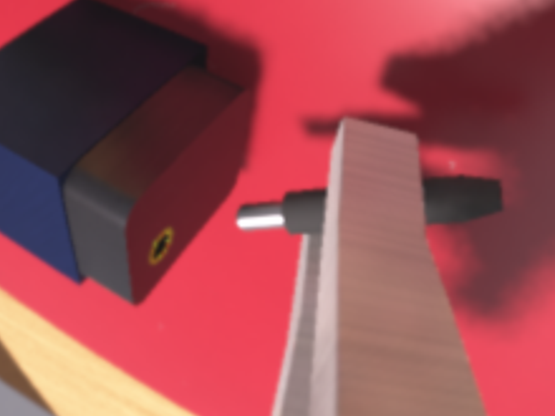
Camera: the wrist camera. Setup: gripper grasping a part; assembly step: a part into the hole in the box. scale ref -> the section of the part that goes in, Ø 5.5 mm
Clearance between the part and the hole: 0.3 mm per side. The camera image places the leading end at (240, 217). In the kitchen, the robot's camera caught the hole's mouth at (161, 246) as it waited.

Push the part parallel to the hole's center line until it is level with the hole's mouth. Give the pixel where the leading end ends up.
(189, 190)

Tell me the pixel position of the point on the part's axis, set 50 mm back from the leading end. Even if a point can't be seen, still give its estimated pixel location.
(492, 195)

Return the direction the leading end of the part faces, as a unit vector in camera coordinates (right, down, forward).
[-0.93, 0.07, 0.36]

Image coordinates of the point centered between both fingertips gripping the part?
(354, 190)

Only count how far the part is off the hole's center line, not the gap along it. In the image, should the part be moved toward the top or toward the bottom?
Bottom

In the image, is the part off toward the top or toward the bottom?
Top

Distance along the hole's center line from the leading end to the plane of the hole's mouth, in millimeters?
12 mm

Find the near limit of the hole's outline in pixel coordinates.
(156, 244)

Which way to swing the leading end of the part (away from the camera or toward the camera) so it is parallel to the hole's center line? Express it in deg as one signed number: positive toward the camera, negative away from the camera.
19

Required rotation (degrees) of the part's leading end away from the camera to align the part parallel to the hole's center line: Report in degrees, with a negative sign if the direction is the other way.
-19

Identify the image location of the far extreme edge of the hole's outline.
(165, 247)

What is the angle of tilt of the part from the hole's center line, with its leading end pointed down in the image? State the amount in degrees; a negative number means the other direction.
28
